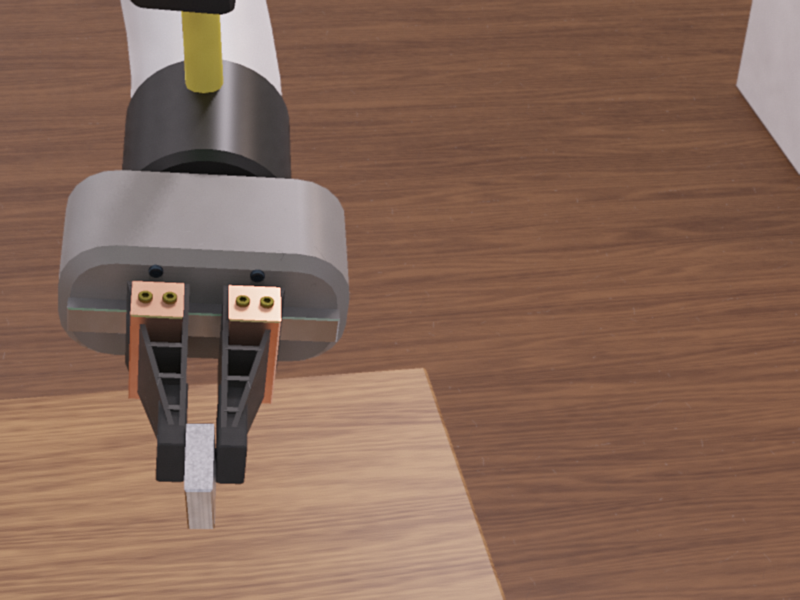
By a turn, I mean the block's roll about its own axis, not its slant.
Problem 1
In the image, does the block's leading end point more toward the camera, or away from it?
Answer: Toward
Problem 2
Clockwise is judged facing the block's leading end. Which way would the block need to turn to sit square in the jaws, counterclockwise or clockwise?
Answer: Clockwise
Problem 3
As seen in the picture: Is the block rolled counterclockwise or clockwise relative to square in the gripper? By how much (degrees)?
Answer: Counterclockwise, 5°
